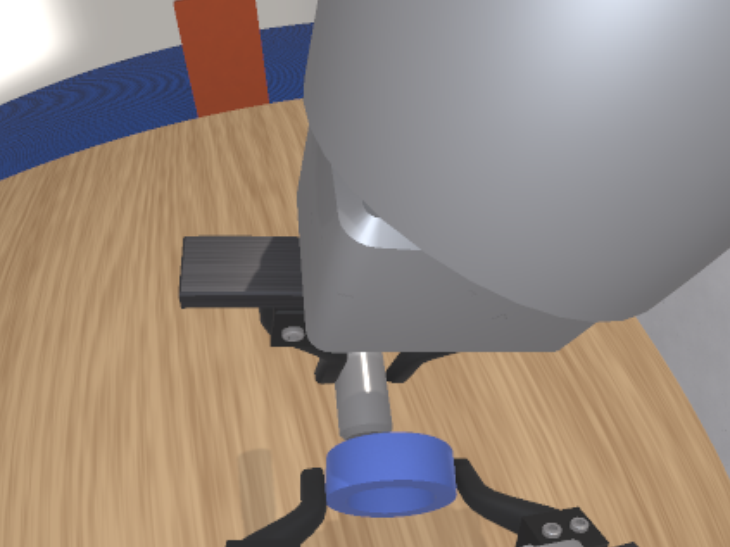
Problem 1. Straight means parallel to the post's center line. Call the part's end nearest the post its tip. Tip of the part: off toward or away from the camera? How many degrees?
Away, 9°
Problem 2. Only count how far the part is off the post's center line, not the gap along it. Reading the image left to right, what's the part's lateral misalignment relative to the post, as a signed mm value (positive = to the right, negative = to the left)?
+6.4 mm
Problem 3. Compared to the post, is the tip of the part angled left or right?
Right.
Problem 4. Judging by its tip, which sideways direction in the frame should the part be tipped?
Left
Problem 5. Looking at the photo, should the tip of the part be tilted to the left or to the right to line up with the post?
To the left.
